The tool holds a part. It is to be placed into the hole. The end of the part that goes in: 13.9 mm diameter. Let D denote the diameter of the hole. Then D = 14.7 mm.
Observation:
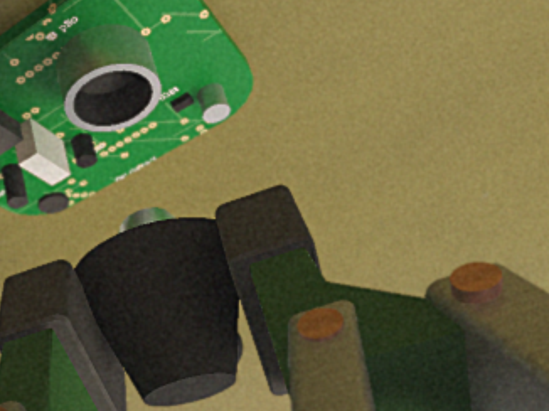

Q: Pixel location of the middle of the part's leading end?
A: (145, 221)
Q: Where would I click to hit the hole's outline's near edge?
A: (106, 72)
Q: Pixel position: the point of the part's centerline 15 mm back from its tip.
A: (167, 305)
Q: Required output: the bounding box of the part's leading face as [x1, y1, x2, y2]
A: [121, 207, 169, 234]
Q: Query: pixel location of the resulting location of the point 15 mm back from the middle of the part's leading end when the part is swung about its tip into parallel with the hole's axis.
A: (168, 305)
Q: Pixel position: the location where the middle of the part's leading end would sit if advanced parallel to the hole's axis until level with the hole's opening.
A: (109, 81)
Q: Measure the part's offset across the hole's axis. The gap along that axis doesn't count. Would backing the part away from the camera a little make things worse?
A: No
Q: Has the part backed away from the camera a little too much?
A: No
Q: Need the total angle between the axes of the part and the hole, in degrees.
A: 0
